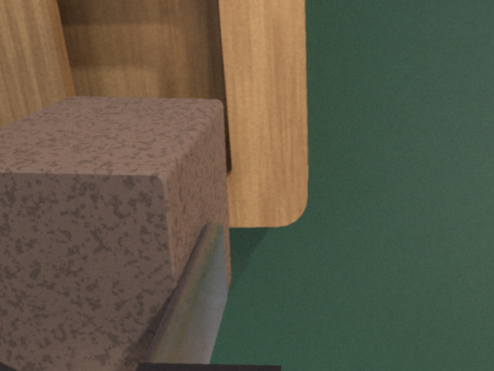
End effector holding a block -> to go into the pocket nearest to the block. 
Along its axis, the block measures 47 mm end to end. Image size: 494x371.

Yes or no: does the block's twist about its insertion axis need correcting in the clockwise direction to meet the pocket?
No
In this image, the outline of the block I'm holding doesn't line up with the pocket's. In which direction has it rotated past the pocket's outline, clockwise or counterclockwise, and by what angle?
Clockwise, 2°.
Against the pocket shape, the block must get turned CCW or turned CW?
CCW
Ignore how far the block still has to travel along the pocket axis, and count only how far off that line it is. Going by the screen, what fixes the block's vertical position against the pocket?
Bring it higher
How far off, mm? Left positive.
-1.8 mm
